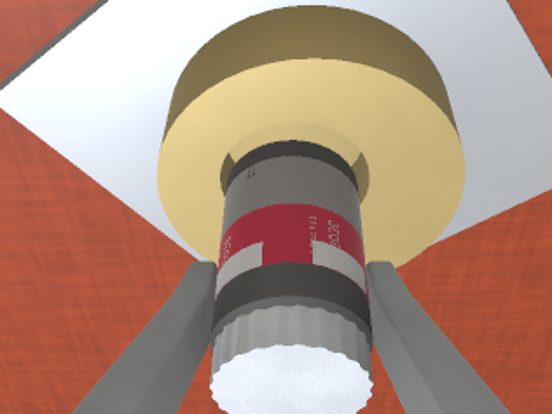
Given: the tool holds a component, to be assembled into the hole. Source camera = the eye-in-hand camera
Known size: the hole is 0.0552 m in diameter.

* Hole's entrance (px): x=294, y=181
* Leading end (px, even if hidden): x=291, y=187
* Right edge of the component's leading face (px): x=351, y=187
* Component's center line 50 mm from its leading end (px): x=291, y=301
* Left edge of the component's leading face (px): x=232, y=187
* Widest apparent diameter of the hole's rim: 149 px
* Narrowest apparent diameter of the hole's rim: 111 px
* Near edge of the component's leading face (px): x=291, y=141
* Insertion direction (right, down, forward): [0.00, -0.71, 0.71]
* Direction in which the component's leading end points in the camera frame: [0.00, -0.71, 0.71]
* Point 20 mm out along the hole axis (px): x=295, y=220
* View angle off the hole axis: 42°
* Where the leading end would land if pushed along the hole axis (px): x=292, y=164
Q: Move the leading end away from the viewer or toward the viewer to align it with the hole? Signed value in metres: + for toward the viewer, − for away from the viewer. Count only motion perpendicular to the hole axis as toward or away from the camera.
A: -0.0083
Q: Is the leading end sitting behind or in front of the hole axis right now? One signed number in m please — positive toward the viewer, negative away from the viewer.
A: 0.0083
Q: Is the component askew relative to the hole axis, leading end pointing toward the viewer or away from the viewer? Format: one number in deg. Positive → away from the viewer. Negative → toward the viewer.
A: 0
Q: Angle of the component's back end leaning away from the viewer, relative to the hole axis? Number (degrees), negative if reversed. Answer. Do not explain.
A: 0
